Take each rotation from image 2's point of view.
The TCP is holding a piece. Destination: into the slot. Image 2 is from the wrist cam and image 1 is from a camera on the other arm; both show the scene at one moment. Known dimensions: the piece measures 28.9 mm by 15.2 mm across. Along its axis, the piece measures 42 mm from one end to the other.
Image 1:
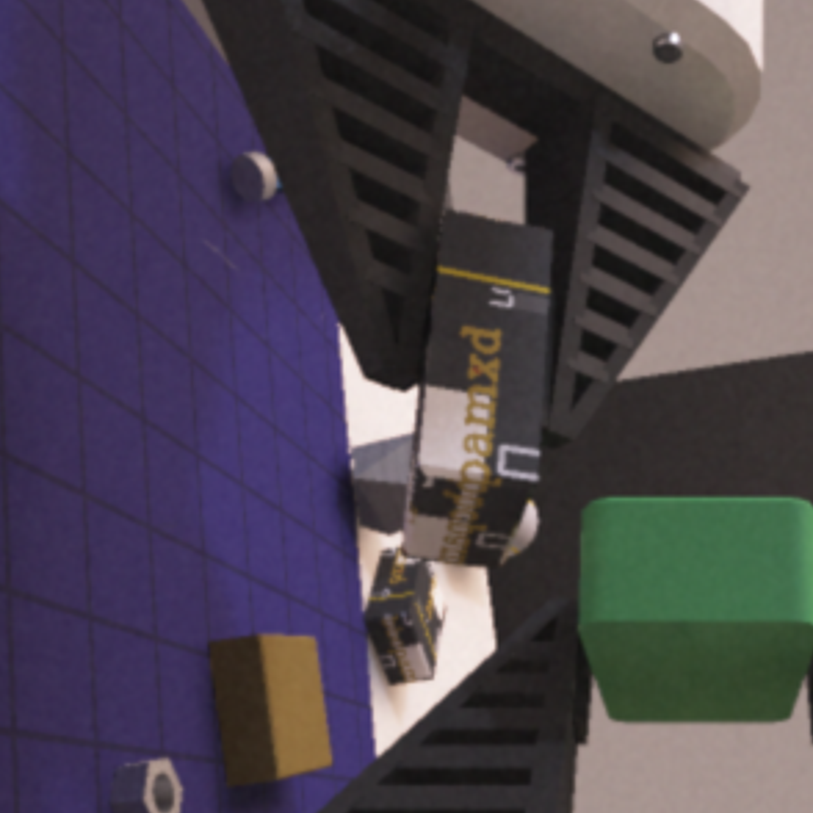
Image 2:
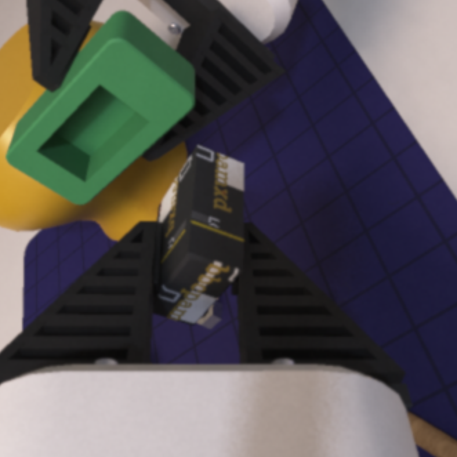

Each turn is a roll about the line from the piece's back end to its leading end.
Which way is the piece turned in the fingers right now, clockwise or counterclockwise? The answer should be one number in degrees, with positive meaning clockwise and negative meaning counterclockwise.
25
